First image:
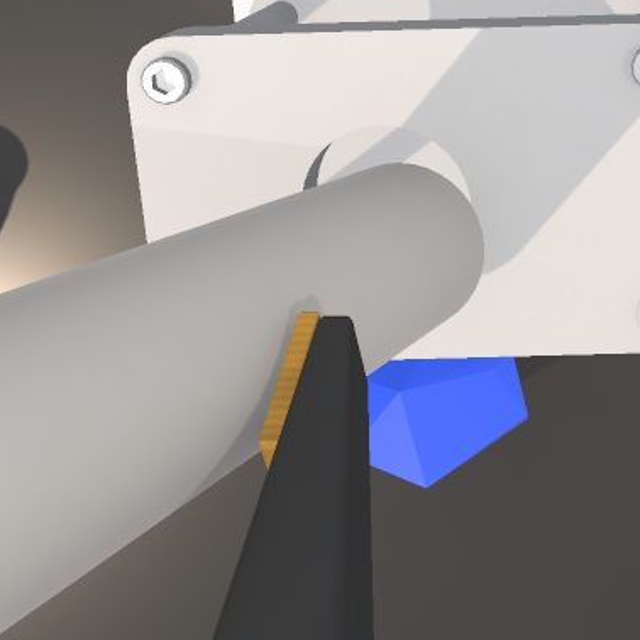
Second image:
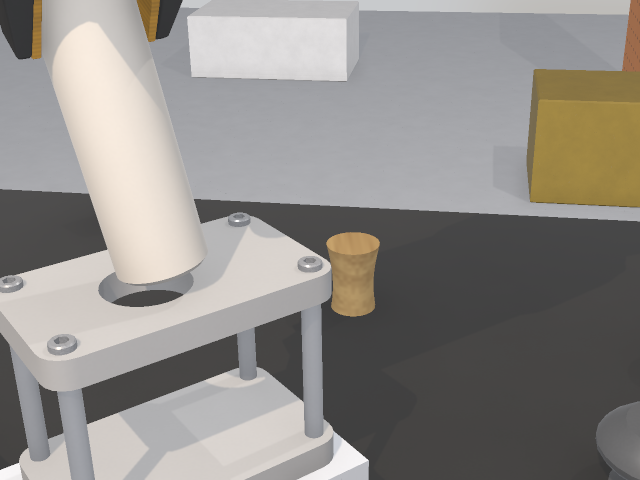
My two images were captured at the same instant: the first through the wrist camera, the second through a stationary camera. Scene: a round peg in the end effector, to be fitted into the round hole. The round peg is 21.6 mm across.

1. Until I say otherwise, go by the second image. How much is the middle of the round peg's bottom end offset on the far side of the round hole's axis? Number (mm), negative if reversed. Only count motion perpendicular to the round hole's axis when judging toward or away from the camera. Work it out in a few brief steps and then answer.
The second image: tip at (163, 266), round hole at (146, 284)
The first image: tip at (405, 245), round hole at (386, 207)
Let g be the gap along the axis, d the offset away from the second image's camera, and s the offset to the right in the second image
s ≈ 4.4 mm
In the second image it looks 3.6 mm out along the axis: 0.89 g + 0.45 d - 0.01 s = 3.6
In the first image it looks 2.4 mm out along the axis: 0.37 g - 0.89 d - 0.27 s = 2.4
Solving: g = 5.1 mm, d = -1.9 mm
Answer: -1.9
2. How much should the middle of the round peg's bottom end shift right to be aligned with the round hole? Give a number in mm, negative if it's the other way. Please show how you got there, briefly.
Tip at (163, 266), round hole at (146, 284)
Gap along the axis ≈ 5.1 mm
Pushed straight in, it lands at (165, 285)
Its miss has a component of 19.2 px right
Scale that way ≈ 4.36 px/mm
Offset = 19.2 / 4.36 = 4.4 mm
Answer: -4.4
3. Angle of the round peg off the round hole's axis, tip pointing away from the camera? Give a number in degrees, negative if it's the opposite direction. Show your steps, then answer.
If it were straight, the round peg would be seen about 64° from end-on
It's seen about 69° from end-on
Its tail end leans 69 - 64 = 5° farther from the camera, so its tip points closer to the camera
Answer: -5
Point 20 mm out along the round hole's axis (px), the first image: (347, 258)
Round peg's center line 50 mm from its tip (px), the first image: (210, 344)
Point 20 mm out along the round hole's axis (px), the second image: (137, 205)
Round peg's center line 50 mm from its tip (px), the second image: (98, 54)
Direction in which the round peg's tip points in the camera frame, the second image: [0.21, 0.90, 0.38]
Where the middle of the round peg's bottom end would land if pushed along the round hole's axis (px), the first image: (413, 233)
